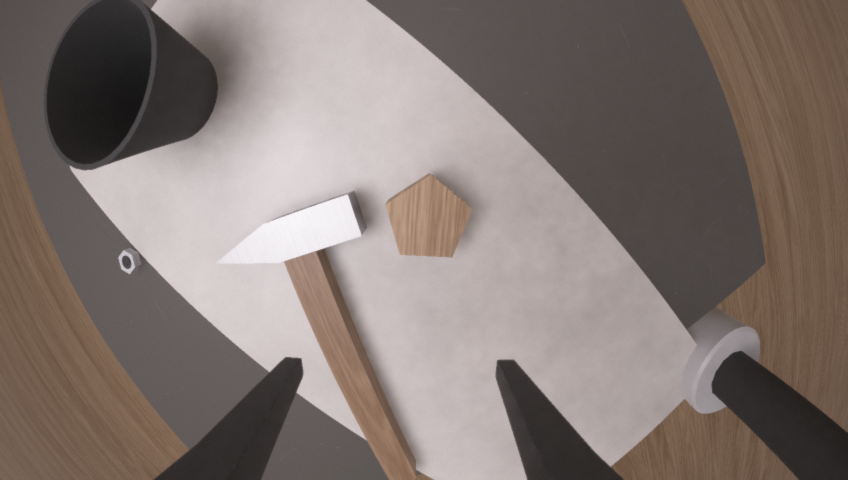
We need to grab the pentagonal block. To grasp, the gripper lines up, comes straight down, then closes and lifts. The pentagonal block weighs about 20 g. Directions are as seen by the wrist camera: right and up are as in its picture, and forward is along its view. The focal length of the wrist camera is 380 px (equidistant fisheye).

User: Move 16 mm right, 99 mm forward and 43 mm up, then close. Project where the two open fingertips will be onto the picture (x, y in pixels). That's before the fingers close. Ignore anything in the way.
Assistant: (379, 242) and (493, 242)

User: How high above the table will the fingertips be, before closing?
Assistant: 8 mm

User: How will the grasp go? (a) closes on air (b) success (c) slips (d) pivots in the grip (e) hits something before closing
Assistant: b

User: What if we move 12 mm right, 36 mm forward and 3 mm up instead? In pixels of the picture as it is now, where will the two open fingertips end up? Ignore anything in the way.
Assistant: (352, 335) and (507, 334)

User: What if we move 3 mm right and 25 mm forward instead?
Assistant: (327, 347) and (492, 348)

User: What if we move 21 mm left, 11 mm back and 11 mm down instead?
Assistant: (240, 399) and (436, 410)
